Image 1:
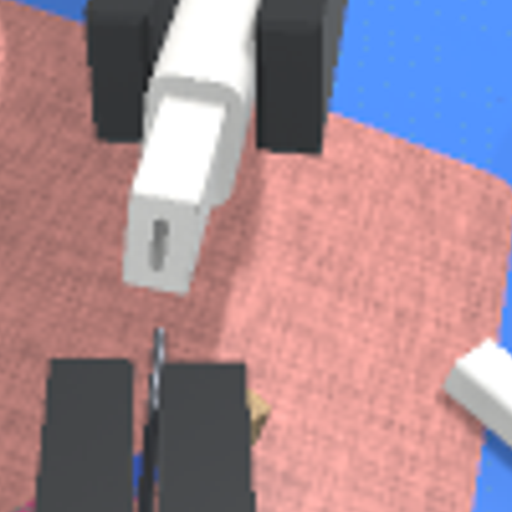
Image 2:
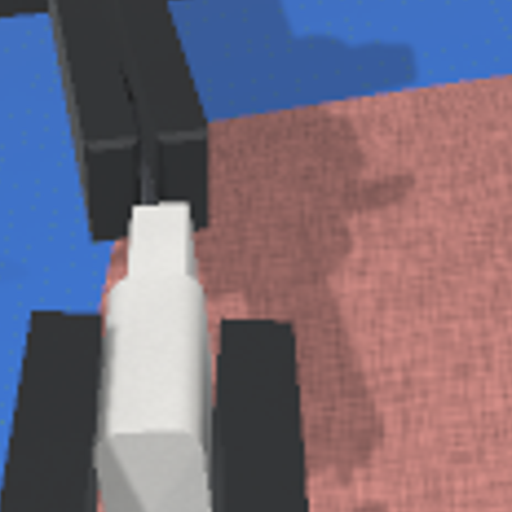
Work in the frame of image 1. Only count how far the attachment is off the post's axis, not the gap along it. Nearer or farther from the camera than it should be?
nearer
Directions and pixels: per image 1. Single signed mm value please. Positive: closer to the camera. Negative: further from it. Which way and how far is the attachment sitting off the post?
1.3
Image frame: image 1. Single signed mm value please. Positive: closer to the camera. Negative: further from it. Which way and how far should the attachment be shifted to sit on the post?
-1.3
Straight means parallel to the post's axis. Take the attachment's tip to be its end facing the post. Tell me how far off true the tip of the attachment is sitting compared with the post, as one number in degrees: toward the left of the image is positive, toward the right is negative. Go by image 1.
7°
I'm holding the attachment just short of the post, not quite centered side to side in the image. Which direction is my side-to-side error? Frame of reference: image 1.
Leftward.
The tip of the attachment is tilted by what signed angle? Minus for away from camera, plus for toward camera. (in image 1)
+7°
